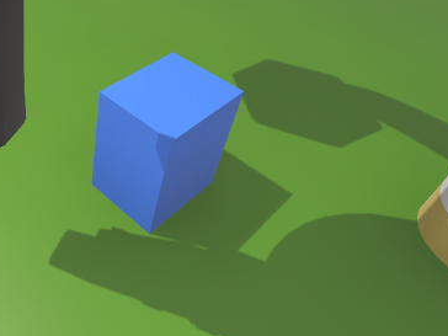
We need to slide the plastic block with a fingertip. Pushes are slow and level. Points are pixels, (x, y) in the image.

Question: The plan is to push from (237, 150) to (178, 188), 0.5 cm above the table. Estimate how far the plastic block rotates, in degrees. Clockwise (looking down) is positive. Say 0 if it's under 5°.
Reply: 25
